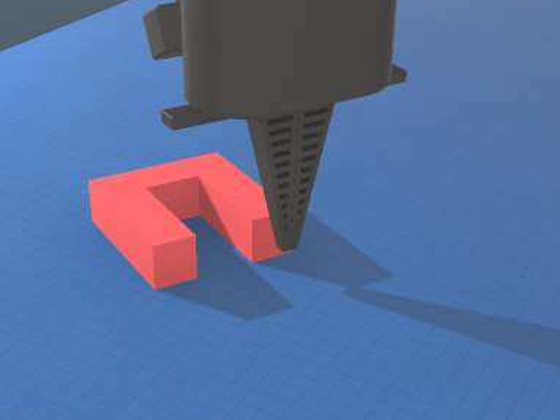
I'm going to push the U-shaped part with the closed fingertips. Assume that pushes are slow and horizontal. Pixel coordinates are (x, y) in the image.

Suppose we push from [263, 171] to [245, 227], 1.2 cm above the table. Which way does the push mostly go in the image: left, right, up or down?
down

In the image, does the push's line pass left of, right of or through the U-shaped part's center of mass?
Right of it

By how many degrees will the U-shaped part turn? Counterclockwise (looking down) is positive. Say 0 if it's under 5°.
-24
